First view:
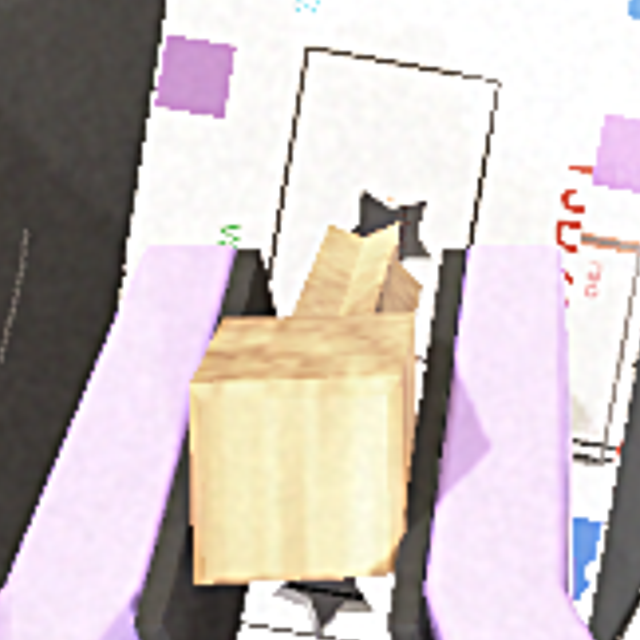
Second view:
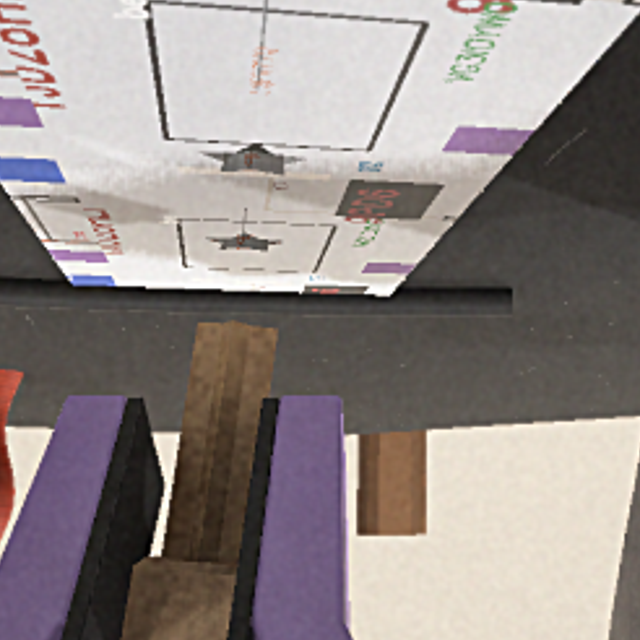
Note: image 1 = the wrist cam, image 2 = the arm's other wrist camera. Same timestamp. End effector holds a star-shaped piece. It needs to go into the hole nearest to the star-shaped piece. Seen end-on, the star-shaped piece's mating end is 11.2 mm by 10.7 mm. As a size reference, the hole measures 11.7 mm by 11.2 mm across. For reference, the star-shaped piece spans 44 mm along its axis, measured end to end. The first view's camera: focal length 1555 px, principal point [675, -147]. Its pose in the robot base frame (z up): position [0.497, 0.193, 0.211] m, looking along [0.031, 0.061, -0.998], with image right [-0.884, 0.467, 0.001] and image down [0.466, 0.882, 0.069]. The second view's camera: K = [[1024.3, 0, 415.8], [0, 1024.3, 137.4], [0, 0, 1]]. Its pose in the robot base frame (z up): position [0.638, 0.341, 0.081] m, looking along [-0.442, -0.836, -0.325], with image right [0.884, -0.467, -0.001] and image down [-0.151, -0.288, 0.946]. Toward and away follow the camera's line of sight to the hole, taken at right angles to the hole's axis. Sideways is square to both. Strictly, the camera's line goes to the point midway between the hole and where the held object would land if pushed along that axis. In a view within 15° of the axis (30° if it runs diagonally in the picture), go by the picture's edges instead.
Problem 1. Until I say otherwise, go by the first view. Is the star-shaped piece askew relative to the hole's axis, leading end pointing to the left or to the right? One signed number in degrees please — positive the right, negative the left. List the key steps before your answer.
Leading end at [365, 269]
30 mm back along its center line: [323, 400]
If it were straight, that would be at [291, 394]
The difference has a component of 30.2 px to the right
At about 12.41 px/mm, that's 30.2 / 12.41 = 2.4 mm
Its rear end leans asin(2.4 / 30) = 5° that way, so its leading end points to the left
Answer: -5
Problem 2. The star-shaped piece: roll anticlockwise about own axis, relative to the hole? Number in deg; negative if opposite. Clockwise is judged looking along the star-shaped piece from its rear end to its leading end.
10
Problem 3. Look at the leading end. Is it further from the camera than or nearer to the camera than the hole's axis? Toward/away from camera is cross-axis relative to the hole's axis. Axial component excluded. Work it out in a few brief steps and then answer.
The first view: leading end at [365, 269], hole at [386, 238]
The second view: leading end at [240, 327], hole at [244, 242]
Let g be the gap along the axis, d the offset away from the first view's camera, and s the offset to the right in the first view
s ≈ -0.3 mm
In the first view it looks 3.6 mm out along the axis: 0.35 g + 0.94 d = 3.6
In the second view it looks 11.9 mm out along the axis: 0.97 g - 0.21 d - 0.08 s = 11.9
Solving: g = 12.1 mm, d = -0.7 mm
Answer: Nearer
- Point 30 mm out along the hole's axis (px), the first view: [323, 346]
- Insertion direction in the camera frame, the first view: [0.00, -0.07, 1.00]
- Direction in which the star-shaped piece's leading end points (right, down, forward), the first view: [-0.09, -0.09, 0.99]
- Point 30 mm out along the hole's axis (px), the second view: [232, 462]
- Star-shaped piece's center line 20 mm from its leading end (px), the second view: [218, 477]
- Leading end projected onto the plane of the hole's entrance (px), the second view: [244, 244]
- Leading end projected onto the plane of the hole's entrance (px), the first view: [387, 232]
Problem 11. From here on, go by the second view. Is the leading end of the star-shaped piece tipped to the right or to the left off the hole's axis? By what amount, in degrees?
5° right
